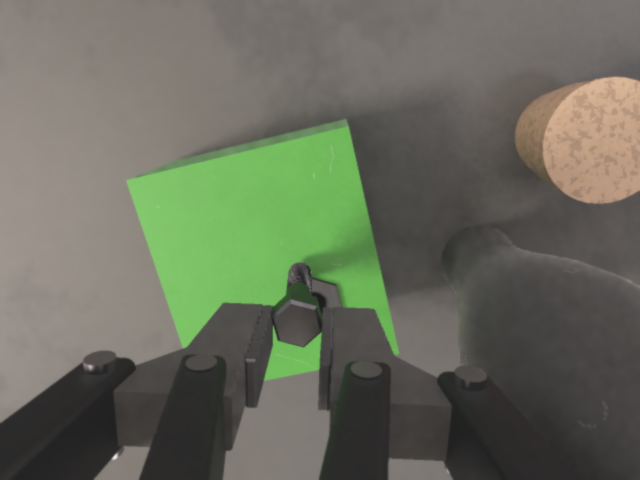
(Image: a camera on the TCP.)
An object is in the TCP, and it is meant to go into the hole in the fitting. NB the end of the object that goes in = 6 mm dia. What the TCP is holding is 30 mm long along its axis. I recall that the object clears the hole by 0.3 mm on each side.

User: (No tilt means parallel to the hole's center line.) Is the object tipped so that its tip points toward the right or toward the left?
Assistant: Its tip points toward the left.
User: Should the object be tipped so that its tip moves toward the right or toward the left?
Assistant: Its tip should move toward the right.
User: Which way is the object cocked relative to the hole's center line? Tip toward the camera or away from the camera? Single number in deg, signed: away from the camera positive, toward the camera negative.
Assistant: 0
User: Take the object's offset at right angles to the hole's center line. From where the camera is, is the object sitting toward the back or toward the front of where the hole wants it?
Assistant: front
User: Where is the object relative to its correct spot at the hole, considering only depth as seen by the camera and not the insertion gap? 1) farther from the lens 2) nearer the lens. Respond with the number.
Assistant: 2
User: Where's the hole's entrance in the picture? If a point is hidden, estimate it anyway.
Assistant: (314, 305)
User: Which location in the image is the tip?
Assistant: (300, 272)
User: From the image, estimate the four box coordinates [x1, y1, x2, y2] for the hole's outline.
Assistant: [301, 293, 326, 316]
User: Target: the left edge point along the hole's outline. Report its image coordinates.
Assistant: (301, 303)
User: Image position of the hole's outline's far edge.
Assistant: (312, 316)
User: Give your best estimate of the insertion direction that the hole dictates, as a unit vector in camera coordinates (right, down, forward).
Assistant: [0.04, -0.26, 0.96]
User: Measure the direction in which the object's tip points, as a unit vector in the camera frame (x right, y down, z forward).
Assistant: [-0.02, -0.27, 0.96]
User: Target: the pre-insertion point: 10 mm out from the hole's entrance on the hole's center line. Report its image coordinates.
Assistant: (312, 321)
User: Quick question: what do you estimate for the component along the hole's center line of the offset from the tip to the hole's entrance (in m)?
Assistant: 0.0017 m
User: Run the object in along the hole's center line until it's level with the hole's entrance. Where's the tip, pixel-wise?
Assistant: (300, 270)
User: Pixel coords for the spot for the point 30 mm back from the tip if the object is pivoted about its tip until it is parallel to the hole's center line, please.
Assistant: (289, 323)
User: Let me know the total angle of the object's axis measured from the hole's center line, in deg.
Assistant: 3 deg
